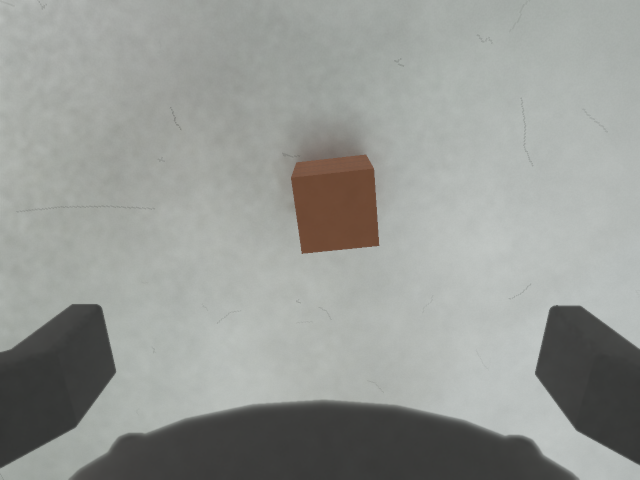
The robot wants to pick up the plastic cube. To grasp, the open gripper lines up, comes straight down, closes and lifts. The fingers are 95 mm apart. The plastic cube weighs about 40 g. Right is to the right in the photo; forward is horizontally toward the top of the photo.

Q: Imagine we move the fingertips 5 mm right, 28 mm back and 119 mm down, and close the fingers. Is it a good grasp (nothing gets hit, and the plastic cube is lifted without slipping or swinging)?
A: No.

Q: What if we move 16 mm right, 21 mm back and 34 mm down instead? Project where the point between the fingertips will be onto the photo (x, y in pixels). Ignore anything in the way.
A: [374, 335]

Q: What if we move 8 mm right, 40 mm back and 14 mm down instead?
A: [352, 429]

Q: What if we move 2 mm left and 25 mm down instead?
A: [318, 288]

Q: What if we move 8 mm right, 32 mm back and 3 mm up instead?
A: [357, 462]

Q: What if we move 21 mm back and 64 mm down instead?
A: [324, 288]

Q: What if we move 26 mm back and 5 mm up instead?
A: [323, 446]

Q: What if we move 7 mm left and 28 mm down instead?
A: [301, 283]

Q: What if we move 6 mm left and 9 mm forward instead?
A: [295, 306]
